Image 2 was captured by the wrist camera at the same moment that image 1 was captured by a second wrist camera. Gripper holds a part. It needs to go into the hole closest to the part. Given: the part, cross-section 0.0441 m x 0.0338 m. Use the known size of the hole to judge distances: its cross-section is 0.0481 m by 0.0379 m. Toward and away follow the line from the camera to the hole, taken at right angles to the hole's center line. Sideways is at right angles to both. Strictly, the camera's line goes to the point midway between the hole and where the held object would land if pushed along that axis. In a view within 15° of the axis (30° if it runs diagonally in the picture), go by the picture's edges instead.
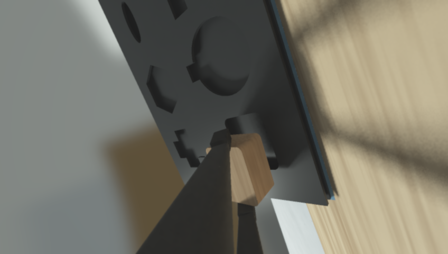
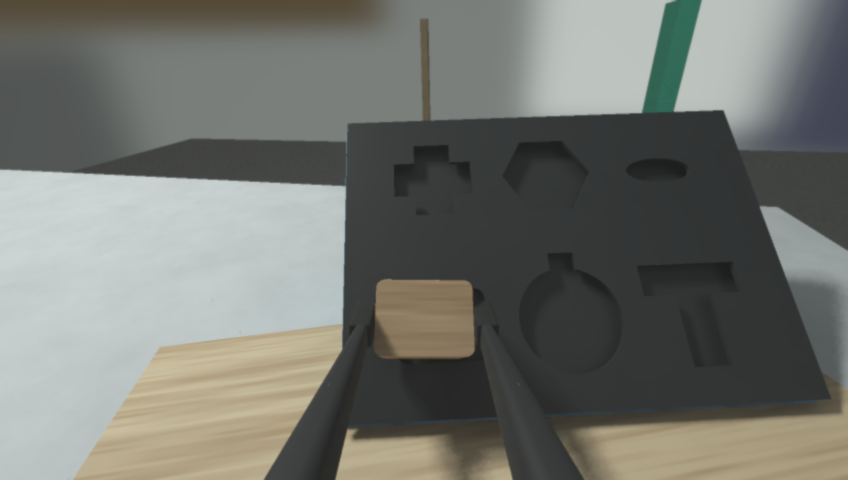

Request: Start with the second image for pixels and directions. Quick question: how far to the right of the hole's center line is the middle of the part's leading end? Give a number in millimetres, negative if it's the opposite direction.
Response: -10
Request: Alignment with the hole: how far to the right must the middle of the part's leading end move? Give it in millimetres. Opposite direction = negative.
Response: 10
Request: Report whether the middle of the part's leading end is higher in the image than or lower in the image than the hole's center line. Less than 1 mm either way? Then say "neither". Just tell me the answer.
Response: neither
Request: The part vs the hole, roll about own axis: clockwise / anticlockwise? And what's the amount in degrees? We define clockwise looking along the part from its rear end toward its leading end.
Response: 3° clockwise
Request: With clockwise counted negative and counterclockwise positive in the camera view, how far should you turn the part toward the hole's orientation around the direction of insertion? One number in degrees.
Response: +3°
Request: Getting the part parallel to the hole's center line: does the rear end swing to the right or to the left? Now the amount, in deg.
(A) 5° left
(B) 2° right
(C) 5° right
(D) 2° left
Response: D
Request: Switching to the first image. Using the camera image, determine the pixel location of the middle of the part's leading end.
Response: [248, 160]
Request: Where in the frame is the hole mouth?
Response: [250, 143]
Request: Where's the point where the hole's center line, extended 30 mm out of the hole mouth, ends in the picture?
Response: [227, 162]
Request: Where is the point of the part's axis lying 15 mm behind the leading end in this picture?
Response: [237, 169]
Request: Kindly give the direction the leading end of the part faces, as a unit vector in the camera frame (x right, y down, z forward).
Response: [0.62, -0.36, 0.70]
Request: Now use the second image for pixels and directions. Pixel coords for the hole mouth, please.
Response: [442, 325]
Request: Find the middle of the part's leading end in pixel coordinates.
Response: [422, 323]
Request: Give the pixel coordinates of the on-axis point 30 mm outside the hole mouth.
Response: [445, 317]
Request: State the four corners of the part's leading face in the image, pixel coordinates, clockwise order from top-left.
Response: [380, 290], [464, 290], [466, 358], [377, 358]
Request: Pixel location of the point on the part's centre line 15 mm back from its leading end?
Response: [423, 319]
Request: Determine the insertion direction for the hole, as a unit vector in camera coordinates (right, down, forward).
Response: [-0.01, 0.33, 0.94]
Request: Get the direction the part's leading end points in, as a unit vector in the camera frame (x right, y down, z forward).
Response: [-0.05, 0.33, 0.94]
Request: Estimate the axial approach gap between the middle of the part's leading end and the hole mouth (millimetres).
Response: 8
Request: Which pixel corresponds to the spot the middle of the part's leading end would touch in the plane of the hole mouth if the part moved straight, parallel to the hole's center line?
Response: [422, 325]
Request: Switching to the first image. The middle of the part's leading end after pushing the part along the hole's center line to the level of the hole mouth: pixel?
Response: [254, 154]
